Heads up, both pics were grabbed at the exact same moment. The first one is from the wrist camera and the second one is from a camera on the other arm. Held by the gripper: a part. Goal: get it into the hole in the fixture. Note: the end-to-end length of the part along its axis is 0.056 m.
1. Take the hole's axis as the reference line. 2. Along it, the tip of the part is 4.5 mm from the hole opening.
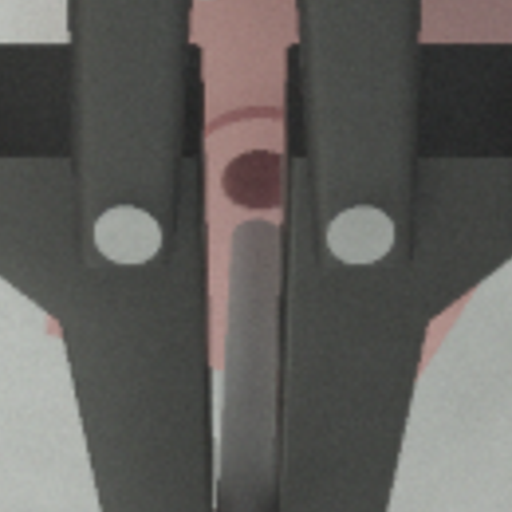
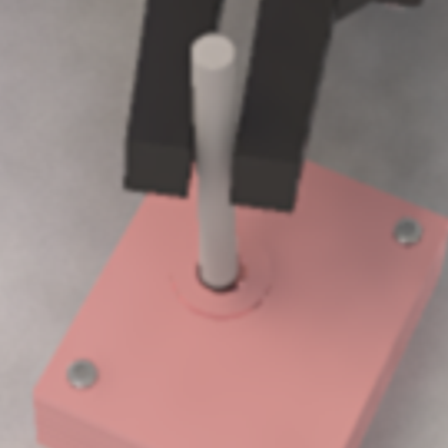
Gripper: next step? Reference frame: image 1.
Swing the part's rear end 3° right, pivoting on its tip. Move the part 3 mm closer to the camera. Then push it straight in.
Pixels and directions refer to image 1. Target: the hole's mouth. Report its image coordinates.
(260, 182)
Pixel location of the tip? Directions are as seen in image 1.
(257, 239)
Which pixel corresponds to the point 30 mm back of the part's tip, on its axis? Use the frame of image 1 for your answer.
(245, 495)
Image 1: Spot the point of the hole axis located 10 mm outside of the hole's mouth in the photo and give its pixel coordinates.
(260, 265)
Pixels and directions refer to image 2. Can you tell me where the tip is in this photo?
(218, 271)
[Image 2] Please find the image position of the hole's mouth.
(221, 270)
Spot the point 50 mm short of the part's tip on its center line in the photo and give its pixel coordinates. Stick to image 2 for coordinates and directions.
(213, 78)
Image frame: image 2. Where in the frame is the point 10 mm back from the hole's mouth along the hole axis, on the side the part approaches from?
(223, 237)
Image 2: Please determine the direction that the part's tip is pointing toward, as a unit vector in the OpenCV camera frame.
[0.03, 0.60, 0.80]
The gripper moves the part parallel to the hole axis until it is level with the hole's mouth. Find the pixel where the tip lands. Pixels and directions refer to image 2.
(217, 285)
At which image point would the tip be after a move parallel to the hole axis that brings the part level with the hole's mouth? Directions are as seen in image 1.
(257, 203)
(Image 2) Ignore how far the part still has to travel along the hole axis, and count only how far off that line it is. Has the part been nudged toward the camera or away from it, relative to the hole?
Toward it
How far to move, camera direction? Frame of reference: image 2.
3 mm away from the camera.
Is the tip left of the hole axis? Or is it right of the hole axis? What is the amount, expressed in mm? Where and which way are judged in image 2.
0 mm
